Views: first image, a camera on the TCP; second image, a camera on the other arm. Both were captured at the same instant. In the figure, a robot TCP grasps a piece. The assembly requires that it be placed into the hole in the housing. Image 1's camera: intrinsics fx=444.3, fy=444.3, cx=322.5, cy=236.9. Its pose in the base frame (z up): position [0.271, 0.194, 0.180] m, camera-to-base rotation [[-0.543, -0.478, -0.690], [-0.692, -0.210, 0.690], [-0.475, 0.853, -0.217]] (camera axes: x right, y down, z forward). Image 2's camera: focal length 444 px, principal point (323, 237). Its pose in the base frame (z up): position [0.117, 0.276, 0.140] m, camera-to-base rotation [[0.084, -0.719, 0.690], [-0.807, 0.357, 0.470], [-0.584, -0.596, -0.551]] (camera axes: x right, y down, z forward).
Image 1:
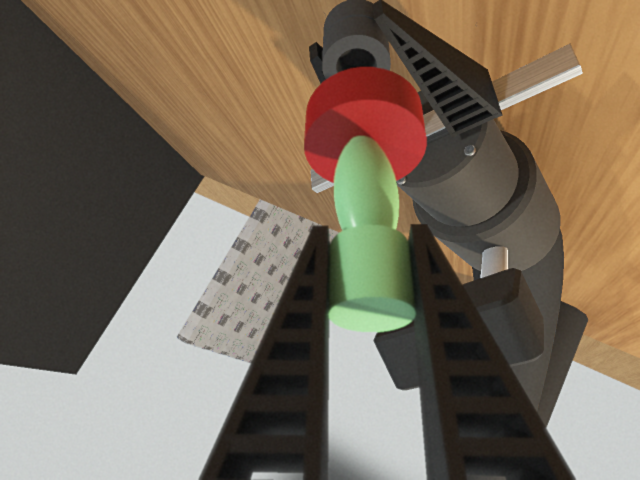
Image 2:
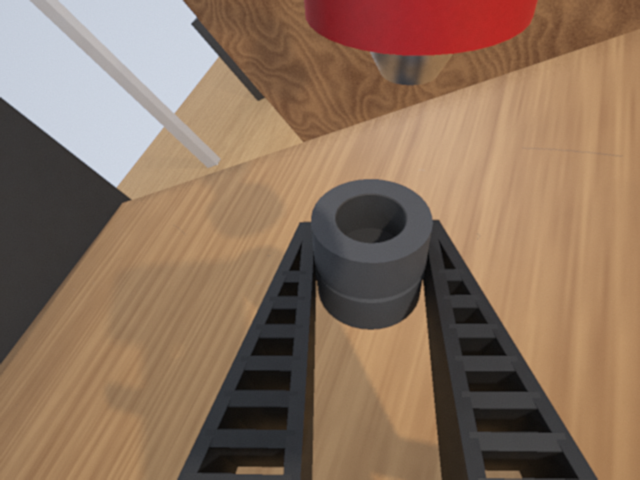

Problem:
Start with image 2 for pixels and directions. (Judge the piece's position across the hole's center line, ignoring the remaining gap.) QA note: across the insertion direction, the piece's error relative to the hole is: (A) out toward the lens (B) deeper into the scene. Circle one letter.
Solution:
B
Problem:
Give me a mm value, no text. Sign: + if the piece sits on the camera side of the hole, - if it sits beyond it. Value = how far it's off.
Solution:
-8
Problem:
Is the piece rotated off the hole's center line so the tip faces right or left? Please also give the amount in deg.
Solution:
0°
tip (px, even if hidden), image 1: (362, 94)
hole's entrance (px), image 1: (356, 66)
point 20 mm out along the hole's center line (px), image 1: (357, 103)
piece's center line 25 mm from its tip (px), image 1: (364, 153)
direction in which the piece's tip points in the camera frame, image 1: [0.02, -0.83, 0.55]
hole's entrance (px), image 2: (371, 216)
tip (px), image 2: (409, 71)
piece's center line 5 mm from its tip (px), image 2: (412, 41)
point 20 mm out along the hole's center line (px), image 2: (374, 131)
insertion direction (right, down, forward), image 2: [0.05, 0.69, 0.72]
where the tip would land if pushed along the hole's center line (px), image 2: (398, 193)
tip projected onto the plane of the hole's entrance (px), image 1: (360, 42)
